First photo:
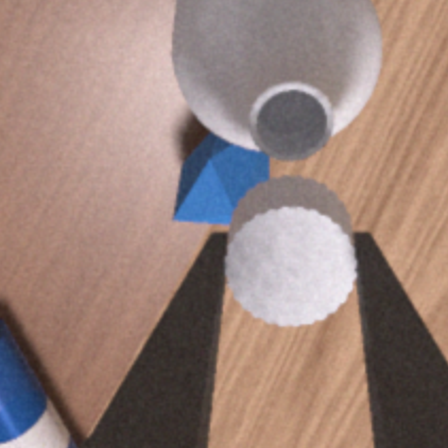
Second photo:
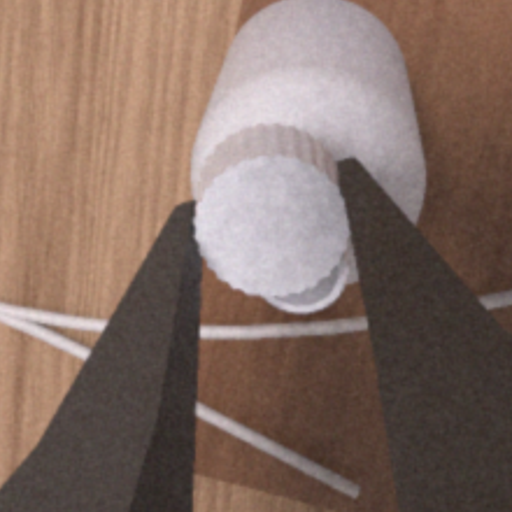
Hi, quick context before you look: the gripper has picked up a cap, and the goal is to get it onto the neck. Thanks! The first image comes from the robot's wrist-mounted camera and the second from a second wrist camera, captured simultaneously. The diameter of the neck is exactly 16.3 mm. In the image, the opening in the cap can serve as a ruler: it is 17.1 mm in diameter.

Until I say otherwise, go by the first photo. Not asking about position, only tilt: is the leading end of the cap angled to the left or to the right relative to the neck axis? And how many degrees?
Right, 4°

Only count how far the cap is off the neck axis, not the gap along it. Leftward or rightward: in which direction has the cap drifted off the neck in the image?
Leftward

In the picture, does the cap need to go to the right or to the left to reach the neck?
It needs to go to the right.

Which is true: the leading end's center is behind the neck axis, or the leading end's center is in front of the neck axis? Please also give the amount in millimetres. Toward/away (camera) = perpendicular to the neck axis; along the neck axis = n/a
Behind, 18 mm

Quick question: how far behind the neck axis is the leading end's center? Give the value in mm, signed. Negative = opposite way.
18

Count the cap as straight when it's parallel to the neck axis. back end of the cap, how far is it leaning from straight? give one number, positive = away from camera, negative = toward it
-3°

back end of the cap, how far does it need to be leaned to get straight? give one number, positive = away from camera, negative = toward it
+3°
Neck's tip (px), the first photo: [291, 122]
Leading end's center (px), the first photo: [290, 232]
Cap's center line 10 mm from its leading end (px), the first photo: [290, 260]
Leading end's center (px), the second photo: [270, 190]
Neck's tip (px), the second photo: [299, 270]
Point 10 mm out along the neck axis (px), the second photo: [296, 301]
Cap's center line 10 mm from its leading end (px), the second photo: [271, 220]
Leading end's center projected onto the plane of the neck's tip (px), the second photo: [273, 170]
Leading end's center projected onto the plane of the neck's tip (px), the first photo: [287, 210]

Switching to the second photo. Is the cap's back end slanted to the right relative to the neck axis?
Yes

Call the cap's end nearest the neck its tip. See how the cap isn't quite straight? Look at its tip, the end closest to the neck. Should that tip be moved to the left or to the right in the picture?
Right
